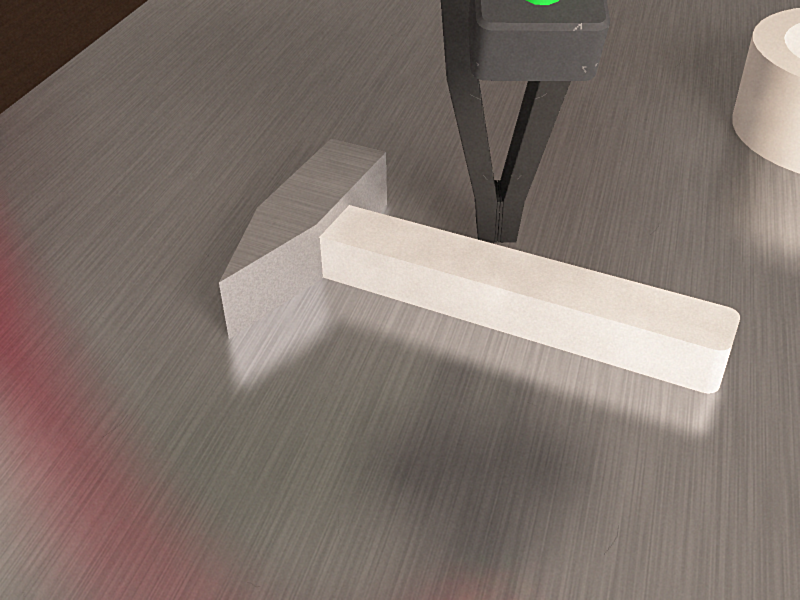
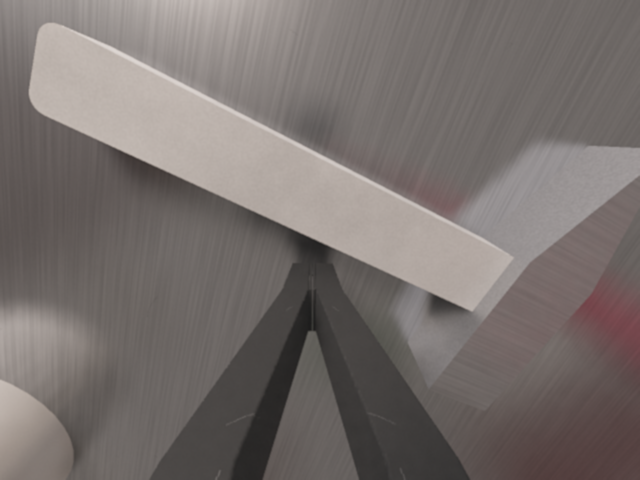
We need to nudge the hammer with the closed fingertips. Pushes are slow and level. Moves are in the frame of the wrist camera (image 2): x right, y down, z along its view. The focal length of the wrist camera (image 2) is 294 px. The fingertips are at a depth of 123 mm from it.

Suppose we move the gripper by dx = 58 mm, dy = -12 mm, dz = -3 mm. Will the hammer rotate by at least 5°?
Yes.
